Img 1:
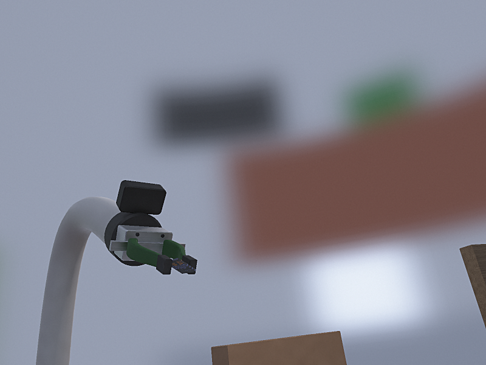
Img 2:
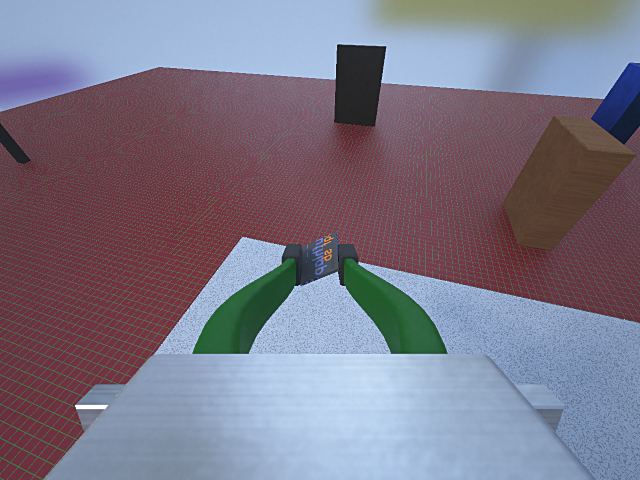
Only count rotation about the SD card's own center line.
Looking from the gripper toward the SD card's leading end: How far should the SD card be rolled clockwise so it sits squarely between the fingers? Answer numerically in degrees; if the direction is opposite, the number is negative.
+30
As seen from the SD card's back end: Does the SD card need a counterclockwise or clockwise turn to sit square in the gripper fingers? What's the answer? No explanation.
clockwise
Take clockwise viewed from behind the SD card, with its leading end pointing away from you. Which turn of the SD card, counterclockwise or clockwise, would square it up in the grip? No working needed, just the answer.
clockwise
